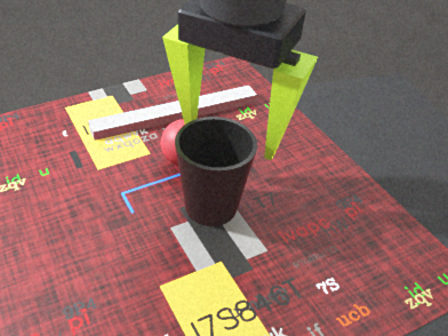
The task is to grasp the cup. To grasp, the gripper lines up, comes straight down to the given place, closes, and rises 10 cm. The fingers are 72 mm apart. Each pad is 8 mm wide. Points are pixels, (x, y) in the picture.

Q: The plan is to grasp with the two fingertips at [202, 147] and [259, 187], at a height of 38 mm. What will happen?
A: It's held firmly, and lifts cleanly.
